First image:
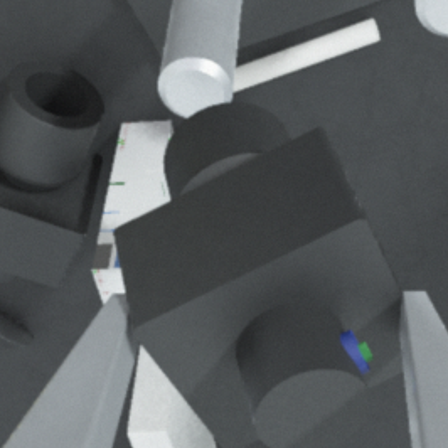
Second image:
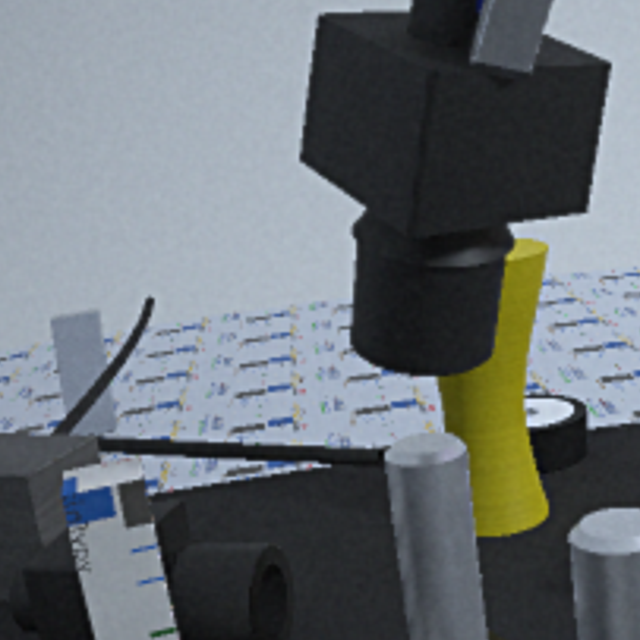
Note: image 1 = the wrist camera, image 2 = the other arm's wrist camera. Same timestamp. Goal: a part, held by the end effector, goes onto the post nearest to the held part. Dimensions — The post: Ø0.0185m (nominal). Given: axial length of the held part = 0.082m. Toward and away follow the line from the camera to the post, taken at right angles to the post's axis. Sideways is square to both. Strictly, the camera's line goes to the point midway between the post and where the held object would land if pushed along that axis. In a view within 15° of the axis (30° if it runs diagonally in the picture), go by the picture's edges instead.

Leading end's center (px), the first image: (228, 160)
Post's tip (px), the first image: (194, 94)
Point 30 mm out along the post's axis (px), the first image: (184, 174)
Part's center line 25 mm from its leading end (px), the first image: (249, 222)
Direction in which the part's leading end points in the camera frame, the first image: [-0.24, -0.64, 0.73]
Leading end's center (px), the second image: (422, 342)
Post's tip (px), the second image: (424, 442)
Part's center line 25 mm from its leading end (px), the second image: (434, 230)
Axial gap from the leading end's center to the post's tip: 2.50 cm
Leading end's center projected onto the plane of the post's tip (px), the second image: (432, 456)
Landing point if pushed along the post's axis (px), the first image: (234, 94)
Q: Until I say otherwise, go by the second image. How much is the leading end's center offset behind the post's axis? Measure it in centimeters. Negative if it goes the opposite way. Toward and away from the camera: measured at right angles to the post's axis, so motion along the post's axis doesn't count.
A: -0.97
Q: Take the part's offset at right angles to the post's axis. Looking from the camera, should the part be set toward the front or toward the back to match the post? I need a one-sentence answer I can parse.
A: It should be set toward the back.
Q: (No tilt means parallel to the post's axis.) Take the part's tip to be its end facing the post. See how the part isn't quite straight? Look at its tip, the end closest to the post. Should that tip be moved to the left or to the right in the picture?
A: Right
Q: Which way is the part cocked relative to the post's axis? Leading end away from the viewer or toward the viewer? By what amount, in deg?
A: 13 degrees away
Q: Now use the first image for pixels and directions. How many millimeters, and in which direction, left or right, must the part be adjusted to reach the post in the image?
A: 9.7 mm, left
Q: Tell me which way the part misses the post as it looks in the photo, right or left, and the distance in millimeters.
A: Right, 9.7 millimeters
